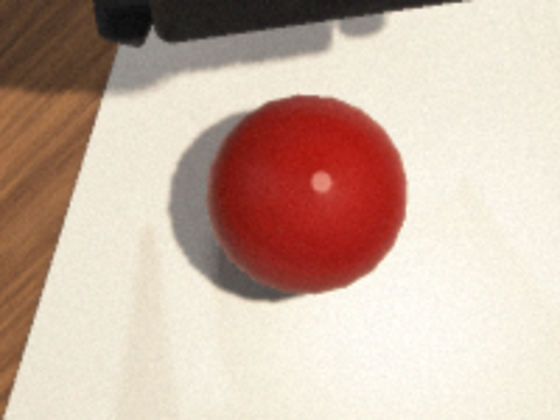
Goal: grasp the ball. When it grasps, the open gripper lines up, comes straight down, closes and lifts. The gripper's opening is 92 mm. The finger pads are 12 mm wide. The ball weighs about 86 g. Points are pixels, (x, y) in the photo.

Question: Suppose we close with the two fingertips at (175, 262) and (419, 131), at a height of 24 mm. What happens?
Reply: It's held firmly, and lifts cleanly.
